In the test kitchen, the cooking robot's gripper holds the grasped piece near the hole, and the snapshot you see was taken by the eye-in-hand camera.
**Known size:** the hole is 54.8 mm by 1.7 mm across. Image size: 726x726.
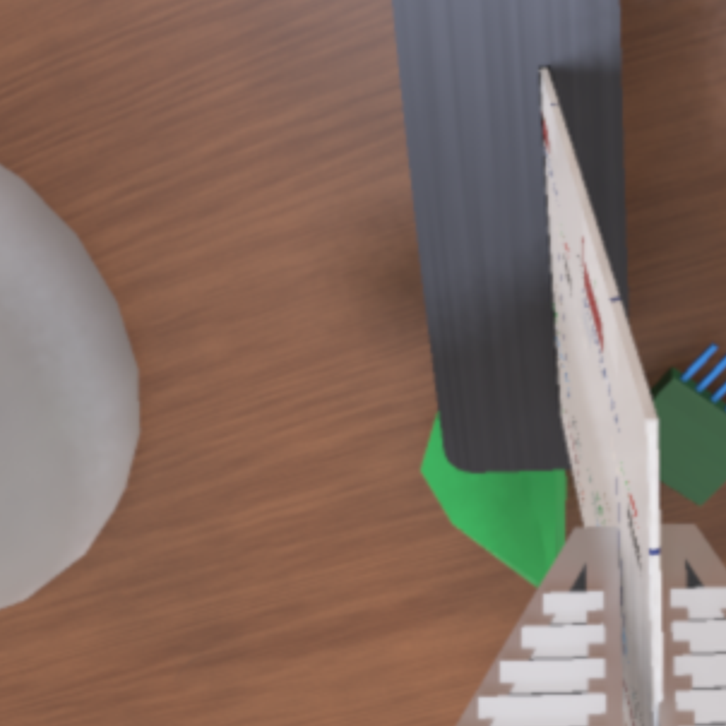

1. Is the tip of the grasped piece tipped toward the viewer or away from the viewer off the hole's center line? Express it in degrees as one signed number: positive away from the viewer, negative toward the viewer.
1.3

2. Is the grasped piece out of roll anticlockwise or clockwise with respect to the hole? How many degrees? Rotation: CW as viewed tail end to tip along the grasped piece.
0.0°

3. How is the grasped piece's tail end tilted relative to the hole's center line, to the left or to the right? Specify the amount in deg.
right, 7.6°

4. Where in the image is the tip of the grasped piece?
(554, 252)

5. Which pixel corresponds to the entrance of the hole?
(555, 251)

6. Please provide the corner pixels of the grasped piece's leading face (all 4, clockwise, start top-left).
(540, 78), (547, 78), (566, 407), (560, 407)

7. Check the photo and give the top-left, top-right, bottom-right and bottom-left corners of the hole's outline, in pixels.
(538, 70), (551, 70), (570, 411), (559, 411)

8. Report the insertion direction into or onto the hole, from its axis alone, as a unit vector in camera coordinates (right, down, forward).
[-0.03, -0.62, 0.78]

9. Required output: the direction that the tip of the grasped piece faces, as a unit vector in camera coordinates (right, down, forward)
[-0.17, -0.60, 0.78]

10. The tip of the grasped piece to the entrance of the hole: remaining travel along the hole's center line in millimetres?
0.4 mm

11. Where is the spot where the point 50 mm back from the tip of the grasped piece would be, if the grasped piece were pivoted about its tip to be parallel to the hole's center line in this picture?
(540, 458)
